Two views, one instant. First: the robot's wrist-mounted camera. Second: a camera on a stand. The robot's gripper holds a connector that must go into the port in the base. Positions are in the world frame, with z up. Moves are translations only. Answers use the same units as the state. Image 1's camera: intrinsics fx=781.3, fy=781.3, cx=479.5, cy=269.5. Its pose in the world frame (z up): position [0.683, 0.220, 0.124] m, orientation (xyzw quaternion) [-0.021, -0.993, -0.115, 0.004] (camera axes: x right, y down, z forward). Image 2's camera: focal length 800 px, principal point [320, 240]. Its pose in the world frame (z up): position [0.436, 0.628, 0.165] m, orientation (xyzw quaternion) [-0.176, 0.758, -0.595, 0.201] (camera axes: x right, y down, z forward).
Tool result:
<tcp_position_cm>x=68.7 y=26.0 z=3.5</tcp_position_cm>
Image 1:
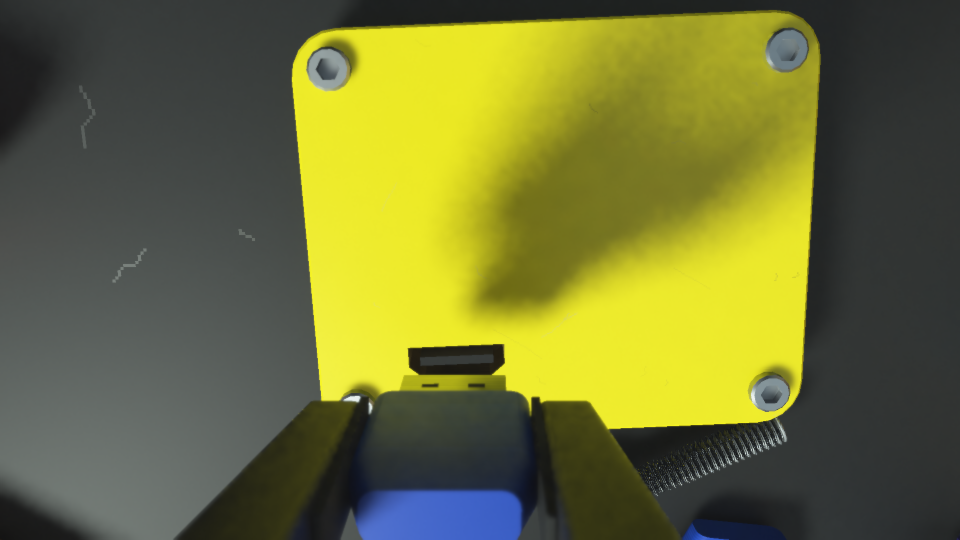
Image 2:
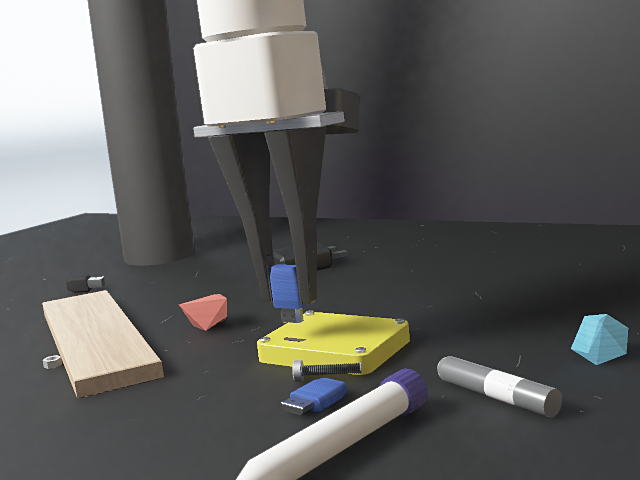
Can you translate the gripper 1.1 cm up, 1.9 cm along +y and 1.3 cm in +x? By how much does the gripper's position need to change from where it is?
x=1.3 y=1.9 z=1.1
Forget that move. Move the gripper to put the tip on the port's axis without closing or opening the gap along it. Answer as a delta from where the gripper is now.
x=0.0 y=0.0 z=0.0
